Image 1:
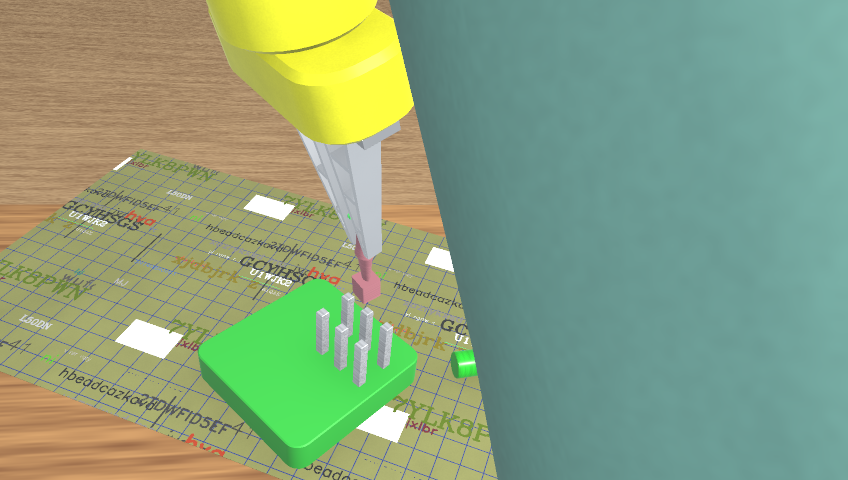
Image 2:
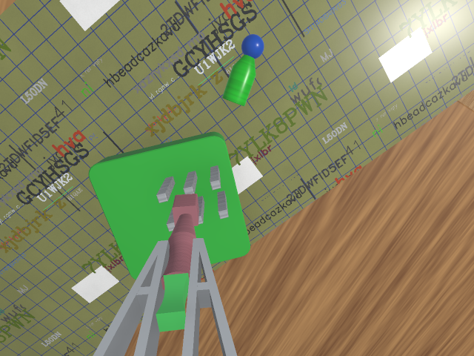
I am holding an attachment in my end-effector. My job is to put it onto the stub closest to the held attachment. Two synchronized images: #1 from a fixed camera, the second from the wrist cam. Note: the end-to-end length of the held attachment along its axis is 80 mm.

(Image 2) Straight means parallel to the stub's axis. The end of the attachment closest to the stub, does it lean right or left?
It leans left.
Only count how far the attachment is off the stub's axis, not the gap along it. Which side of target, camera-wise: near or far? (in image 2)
Far.
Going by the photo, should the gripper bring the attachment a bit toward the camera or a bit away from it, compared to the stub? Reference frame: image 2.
A bit toward the camera, 1.2 mm.
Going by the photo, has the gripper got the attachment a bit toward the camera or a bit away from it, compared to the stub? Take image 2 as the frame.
A bit away from the camera, 1.2 mm.
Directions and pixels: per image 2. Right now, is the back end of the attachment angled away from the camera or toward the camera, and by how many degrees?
Away from the camera, 6 degrees
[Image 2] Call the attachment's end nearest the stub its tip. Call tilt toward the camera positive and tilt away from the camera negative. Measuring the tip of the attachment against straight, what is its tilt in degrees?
+6°
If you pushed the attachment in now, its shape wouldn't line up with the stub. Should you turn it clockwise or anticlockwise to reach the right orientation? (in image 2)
Turn it anticlockwise.
